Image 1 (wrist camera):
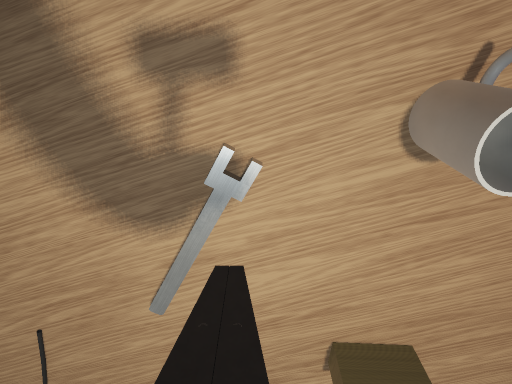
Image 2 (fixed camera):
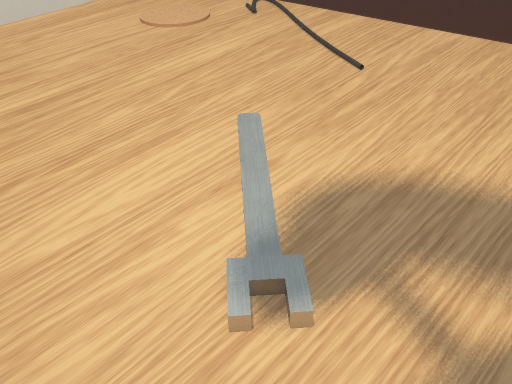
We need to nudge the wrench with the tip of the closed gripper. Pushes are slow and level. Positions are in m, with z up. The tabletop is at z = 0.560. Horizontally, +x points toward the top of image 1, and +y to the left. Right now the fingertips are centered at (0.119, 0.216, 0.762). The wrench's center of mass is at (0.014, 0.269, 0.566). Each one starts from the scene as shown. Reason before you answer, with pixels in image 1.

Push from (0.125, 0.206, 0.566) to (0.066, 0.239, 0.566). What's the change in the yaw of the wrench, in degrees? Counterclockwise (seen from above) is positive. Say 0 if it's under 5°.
Center of mass: (198, 234)
Path: (256, 132) to (224, 190)
Looking along the push, its line passes 0.001 m left of the center of mass.
That leaves almost no lever to turn it.
Answer: 0

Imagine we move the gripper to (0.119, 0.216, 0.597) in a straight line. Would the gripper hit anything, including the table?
Path of the gripper's tip: (230, 282) to (244, 149)
Height above the table: 0.202 m to 0.037 m
Nothing is in the way.
Answer: No

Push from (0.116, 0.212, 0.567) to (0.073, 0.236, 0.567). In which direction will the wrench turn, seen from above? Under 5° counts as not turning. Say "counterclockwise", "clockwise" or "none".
Center of mass: (198, 234)
Path: (250, 142) to (227, 184)
The line of the push goes through the center of mass.
That leaves almost no lever to turn it.
Answer: none

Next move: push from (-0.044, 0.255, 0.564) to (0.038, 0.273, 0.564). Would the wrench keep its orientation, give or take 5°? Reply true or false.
Center of mass: (198, 234)
Path: (214, 275) to (193, 214)
Looking along the push, its line passes 0.001 m right of the center of mass.
That leaves almost no lever to turn it.
Answer: true

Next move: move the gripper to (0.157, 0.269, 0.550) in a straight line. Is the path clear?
Path of the gripper's tip: (230, 282) to (189, 95)
Height above the table: 0.202 m to -0.010 m
After 0.211 m, a finger hits the table at (191, 106).
Answer: No.

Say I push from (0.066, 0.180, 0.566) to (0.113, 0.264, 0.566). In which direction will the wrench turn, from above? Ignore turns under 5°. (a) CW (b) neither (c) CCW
Center of mass: (198, 234)
Path: (282, 190) to (195, 145)
Looking along the push, its line passes 0.089 m right of the center of mass.
Pushing on the right turns it counterclockwise.
Answer: c
